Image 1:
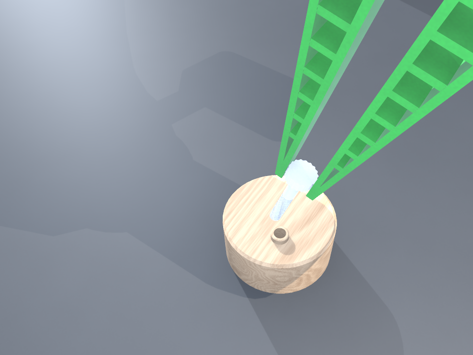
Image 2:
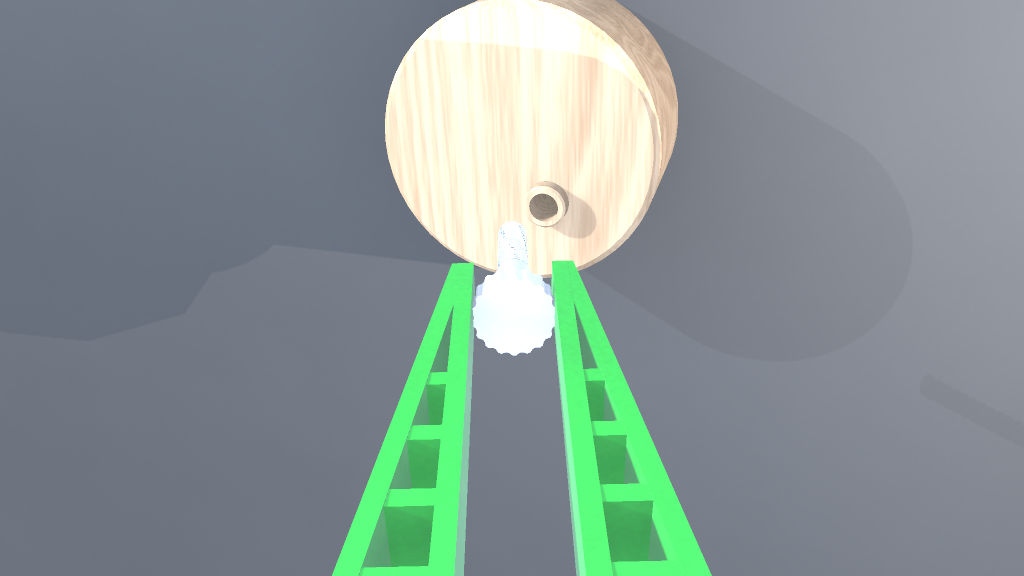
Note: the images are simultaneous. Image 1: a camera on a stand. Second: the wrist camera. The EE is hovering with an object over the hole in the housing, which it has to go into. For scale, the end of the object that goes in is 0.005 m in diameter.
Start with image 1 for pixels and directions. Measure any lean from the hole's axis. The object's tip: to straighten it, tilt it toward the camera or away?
Toward, by 6°.

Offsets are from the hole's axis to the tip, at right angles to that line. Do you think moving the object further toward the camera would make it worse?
No

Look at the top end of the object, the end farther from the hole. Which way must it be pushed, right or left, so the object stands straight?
Left

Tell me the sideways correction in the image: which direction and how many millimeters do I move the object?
Right, 3 mm
